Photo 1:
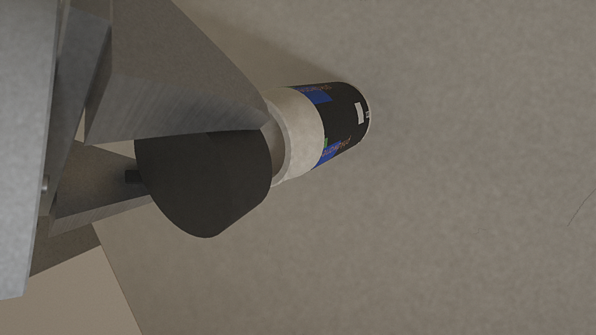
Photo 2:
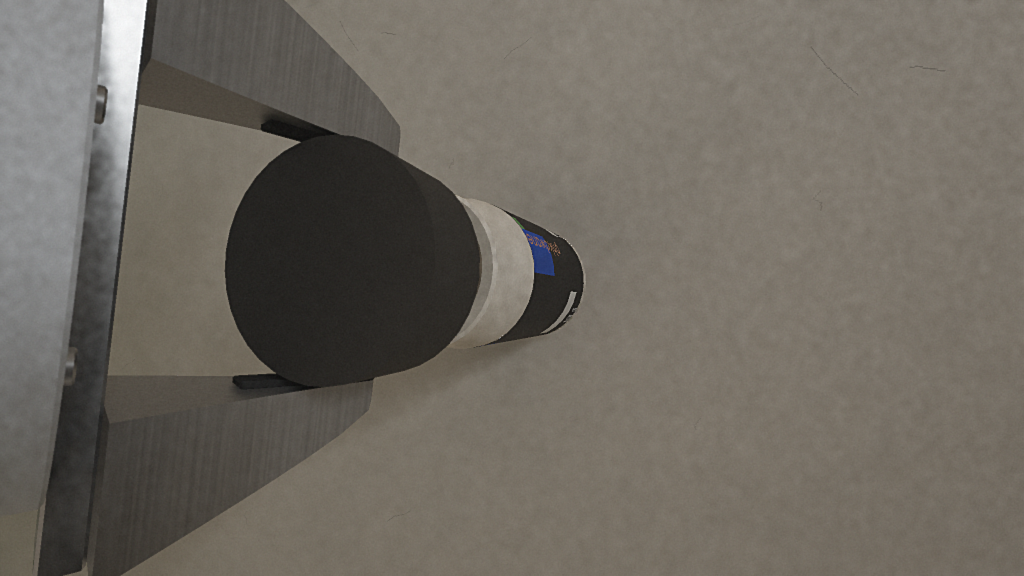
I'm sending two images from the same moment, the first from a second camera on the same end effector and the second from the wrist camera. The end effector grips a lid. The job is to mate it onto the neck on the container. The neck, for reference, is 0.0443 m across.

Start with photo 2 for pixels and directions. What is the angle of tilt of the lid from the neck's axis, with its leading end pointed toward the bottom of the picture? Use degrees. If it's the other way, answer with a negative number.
1
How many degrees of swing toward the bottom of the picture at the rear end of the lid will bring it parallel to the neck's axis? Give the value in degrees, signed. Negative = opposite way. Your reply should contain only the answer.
1
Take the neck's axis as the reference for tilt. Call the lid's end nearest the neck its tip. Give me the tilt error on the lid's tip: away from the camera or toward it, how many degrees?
Away from the camera, 5°
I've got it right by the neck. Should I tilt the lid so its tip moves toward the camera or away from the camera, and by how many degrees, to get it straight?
Tip toward the camera, 5°
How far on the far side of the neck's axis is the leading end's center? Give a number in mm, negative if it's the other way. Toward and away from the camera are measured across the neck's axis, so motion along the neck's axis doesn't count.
-1.0
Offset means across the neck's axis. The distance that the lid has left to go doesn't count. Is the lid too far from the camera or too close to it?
Too close to the camera, by 1.0 mm.
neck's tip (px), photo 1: (253, 143)
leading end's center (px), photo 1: (223, 156)
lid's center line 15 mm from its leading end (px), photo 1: (194, 169)
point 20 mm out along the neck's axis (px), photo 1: (219, 154)
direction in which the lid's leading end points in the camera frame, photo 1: [0.50, -0.33, 0.80]
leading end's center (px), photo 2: (384, 268)
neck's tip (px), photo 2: (423, 268)
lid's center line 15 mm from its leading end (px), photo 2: (344, 262)
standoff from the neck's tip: 18.0 mm
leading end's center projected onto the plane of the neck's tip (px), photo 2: (425, 273)
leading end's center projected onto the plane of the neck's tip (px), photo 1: (253, 146)
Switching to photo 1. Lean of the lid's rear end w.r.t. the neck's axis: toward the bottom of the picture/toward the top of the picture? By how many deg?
4° down
